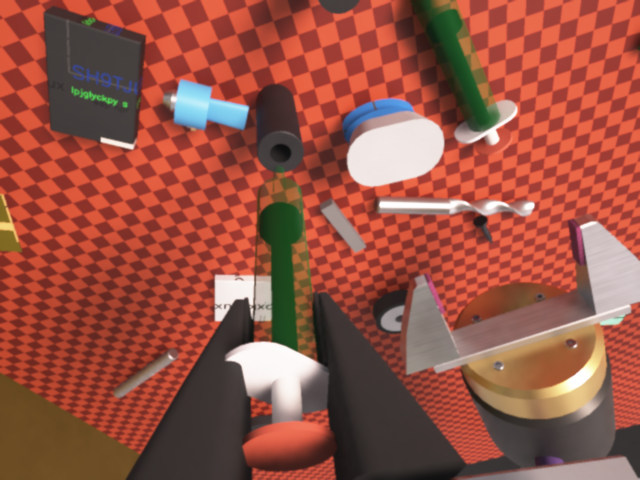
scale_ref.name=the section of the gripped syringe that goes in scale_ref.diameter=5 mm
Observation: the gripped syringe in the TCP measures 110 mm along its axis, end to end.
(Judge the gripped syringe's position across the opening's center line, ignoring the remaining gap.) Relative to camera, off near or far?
Far
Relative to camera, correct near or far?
Near
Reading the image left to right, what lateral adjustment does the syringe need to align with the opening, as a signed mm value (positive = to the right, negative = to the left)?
+1.4 mm
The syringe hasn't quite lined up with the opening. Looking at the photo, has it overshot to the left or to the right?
It has overshot to the left.
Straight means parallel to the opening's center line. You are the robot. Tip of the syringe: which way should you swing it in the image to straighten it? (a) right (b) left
b
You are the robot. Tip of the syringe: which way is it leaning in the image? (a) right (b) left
a
